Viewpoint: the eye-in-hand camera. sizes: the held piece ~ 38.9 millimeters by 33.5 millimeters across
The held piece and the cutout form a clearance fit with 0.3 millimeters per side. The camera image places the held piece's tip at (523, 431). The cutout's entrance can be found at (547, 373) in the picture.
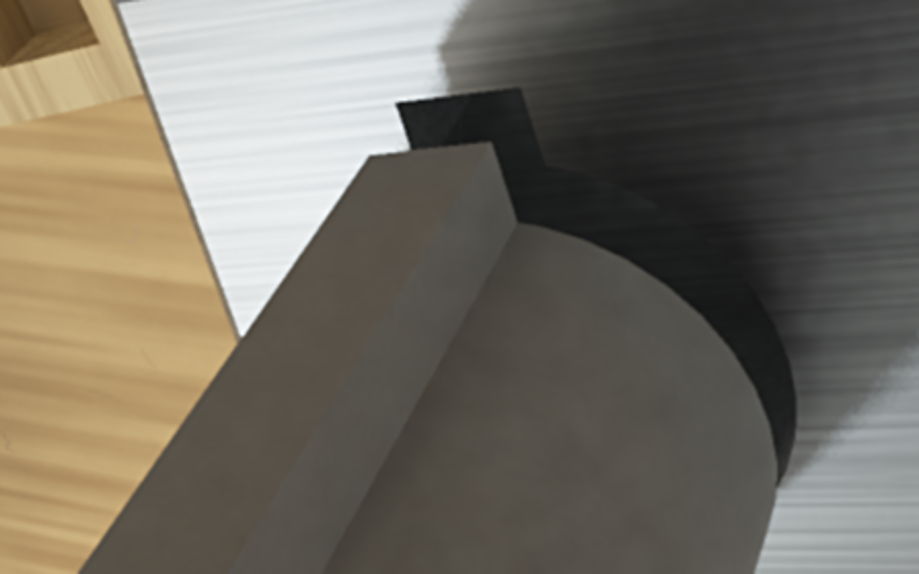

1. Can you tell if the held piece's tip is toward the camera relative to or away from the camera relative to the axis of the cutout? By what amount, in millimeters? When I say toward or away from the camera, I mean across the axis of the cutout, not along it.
0 mm
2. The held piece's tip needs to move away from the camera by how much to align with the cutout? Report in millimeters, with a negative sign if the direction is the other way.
0
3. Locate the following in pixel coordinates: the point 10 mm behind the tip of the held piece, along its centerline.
(479, 522)
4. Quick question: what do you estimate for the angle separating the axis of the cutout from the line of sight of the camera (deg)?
39 degrees
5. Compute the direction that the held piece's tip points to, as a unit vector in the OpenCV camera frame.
[0.45, -0.42, 0.79]
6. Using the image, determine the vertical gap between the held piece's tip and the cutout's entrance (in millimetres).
7 mm
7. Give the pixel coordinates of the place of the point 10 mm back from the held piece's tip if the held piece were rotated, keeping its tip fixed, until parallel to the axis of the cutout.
(480, 522)
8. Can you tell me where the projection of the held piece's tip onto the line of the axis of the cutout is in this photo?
(519, 430)
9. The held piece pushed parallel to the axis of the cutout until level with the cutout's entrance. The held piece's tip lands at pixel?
(551, 374)
